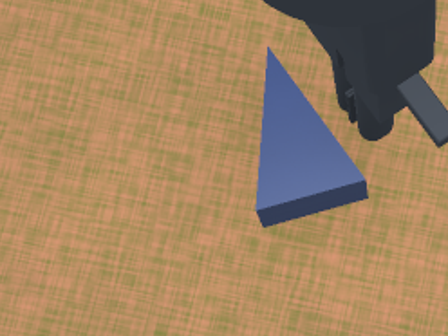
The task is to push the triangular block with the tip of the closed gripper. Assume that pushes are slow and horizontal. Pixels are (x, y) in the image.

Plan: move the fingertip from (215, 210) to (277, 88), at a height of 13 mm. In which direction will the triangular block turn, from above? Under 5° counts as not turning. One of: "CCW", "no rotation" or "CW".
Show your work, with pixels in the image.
In the image, it goes mostly up.
The center of mass is at (299, 154).
The push's line passes left of the center of mass.
Pushing up, left of the center of mass, turns it clockwise.
Answer: CW
